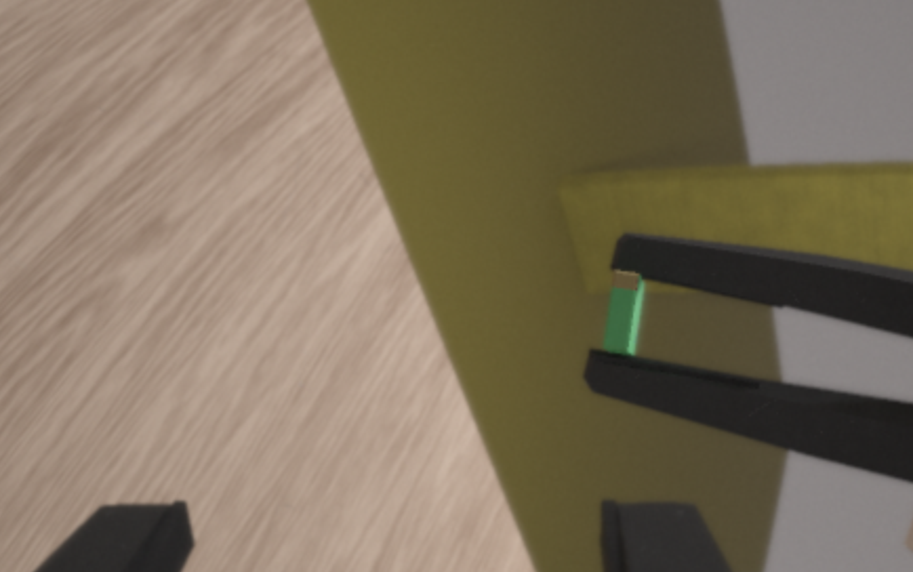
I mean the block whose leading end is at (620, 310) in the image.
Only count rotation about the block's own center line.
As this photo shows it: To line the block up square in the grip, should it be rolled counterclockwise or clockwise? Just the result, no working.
Clockwise

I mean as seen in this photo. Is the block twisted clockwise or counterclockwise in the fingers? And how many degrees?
Counterclockwise, 7.3 deg
